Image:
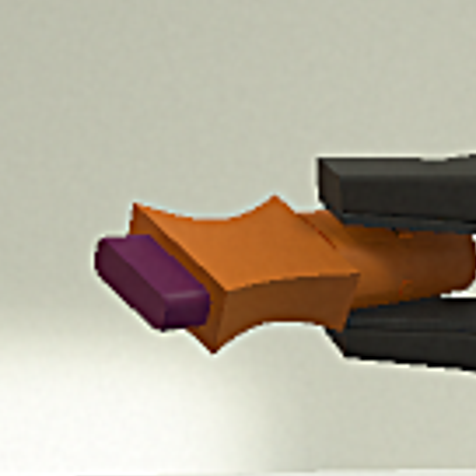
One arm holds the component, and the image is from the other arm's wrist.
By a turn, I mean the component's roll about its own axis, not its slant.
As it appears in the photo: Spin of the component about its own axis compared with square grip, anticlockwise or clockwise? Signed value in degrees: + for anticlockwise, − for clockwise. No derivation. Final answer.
-23.8
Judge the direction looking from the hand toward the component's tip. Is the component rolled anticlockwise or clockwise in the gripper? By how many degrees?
Anticlockwise, 23.8°
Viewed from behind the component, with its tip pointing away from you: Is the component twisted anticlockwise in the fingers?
Yes
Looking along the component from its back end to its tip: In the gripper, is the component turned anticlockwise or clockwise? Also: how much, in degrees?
Anticlockwise, 23.8°
